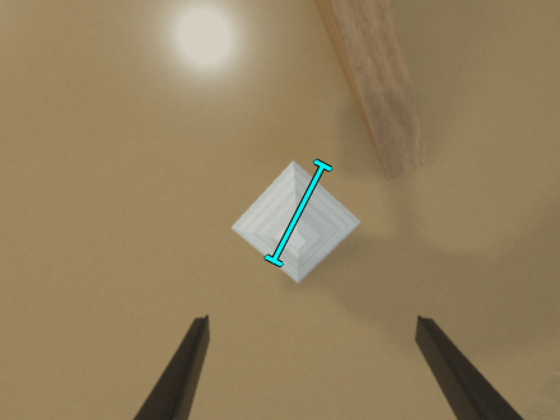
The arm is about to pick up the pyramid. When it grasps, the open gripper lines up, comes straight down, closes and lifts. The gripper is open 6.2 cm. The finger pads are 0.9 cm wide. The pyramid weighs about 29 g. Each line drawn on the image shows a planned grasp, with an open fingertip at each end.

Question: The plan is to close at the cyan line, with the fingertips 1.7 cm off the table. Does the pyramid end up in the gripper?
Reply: No
